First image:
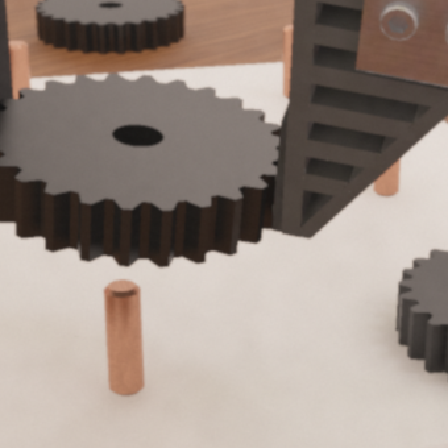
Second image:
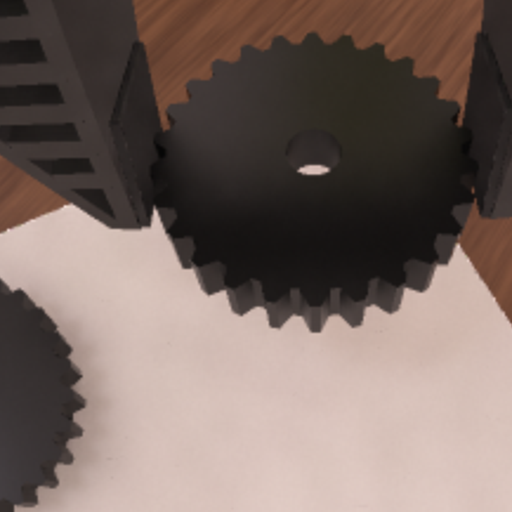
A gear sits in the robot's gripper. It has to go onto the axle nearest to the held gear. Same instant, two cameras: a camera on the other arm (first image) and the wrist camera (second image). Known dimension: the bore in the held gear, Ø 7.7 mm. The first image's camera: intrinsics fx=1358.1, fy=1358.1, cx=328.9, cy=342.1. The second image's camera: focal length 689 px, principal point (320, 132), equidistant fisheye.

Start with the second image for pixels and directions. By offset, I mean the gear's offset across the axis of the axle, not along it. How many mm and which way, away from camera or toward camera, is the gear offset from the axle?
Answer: 3.1 mm toward the camera.

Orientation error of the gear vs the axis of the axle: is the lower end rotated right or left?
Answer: Right

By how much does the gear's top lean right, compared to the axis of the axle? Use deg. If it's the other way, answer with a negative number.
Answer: -7

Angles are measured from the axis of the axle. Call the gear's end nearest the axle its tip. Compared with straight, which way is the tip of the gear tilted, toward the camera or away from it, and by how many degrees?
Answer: Toward the camera, 3°

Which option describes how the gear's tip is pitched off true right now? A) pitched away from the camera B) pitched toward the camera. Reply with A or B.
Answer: B

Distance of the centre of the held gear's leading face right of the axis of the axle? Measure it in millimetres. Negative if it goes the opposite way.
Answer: -1.3

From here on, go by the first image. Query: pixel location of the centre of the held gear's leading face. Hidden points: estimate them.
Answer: (135, 190)

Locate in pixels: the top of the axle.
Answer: (121, 285)

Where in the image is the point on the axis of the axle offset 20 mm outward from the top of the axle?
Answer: (116, 164)

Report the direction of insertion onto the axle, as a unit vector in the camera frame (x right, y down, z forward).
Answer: [-0.03, 0.88, 0.47]

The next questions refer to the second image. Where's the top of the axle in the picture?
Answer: (316, 212)

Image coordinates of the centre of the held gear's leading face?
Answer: (314, 186)

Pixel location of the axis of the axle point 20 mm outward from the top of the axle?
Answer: (331, 154)

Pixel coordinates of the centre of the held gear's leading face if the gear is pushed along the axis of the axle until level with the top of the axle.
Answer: (304, 226)

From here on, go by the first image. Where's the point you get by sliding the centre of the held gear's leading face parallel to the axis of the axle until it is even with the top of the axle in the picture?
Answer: (139, 279)

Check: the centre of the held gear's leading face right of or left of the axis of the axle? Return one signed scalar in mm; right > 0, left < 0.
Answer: 2.7

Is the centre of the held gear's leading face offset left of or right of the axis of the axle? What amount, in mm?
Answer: 2.7 mm right

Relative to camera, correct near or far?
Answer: Near

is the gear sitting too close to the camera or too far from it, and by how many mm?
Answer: too far from the camera, 1.9 mm

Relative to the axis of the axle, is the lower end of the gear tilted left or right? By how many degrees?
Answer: 5° left

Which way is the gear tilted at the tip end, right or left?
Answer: Left
